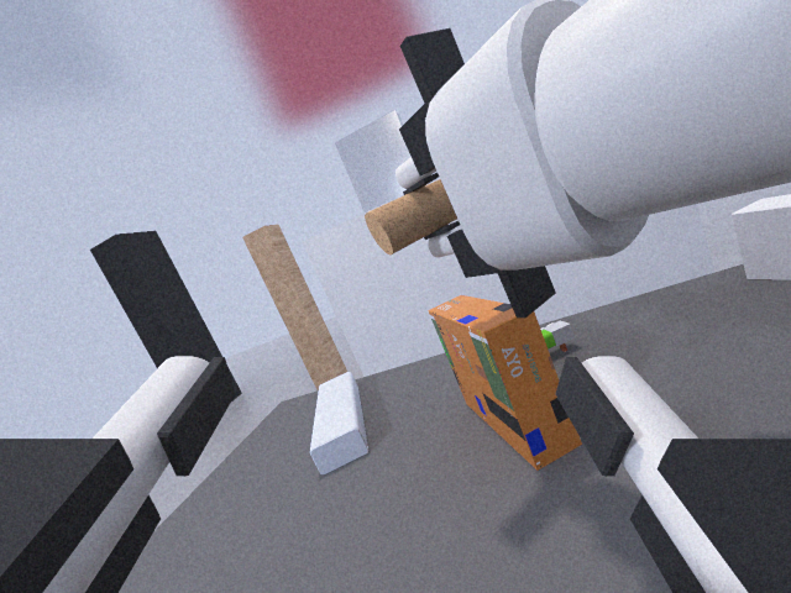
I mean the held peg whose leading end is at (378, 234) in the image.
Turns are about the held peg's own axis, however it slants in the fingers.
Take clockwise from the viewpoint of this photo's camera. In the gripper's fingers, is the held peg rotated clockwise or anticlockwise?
anticlockwise

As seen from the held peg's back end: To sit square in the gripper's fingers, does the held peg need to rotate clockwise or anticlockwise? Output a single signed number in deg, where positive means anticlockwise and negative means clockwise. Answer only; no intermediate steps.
17

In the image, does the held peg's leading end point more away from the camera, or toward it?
toward
